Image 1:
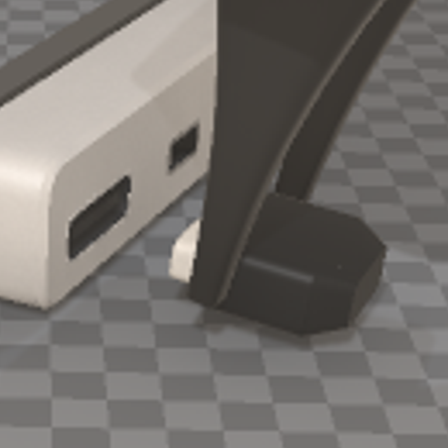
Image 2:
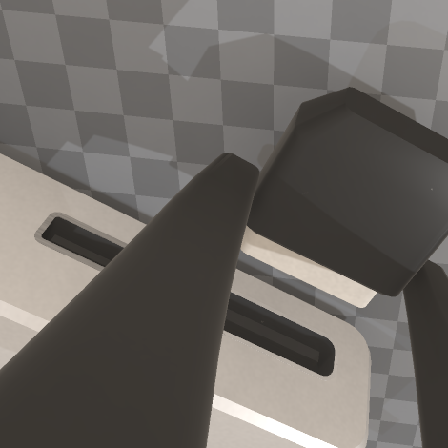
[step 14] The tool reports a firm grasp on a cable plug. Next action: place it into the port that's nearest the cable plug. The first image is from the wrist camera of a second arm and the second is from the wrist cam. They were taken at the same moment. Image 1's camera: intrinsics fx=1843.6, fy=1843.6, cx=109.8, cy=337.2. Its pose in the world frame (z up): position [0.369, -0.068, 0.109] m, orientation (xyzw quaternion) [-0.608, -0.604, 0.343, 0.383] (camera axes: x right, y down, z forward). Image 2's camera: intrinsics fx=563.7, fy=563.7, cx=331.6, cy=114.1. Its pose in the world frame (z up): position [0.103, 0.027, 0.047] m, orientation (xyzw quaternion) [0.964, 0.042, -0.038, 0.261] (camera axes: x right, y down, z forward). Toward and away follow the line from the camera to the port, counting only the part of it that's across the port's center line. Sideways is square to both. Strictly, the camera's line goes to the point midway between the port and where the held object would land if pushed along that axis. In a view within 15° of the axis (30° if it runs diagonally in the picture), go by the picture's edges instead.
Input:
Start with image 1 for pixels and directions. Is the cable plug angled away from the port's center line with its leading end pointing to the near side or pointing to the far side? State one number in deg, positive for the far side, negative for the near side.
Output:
-4
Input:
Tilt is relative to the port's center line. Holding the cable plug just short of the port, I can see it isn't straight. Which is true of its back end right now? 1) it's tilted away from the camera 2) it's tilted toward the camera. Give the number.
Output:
1
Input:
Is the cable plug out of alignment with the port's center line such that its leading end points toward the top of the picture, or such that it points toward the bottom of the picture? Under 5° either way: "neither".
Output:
neither
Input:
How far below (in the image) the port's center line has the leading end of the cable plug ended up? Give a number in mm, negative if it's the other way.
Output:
-0.7
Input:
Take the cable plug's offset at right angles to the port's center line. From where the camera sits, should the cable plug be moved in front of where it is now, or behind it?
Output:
in front
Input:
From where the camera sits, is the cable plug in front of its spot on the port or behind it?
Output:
behind
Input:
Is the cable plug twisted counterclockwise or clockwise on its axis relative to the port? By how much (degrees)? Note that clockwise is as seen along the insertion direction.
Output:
Clockwise, 1°
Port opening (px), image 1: [99, 216]
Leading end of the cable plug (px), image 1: [196, 235]
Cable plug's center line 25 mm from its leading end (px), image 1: [341, 278]
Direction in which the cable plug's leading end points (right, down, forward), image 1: [-0.91, -0.29, 0.29]
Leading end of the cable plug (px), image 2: [304, 266]
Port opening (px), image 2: [275, 333]
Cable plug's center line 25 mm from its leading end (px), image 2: [387, 150]
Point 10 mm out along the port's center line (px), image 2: [303, 300]
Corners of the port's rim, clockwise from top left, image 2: [219, 286], [336, 342], [332, 380], [207, 322]
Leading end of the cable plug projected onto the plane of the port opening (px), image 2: [259, 321]
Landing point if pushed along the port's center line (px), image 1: [108, 214]
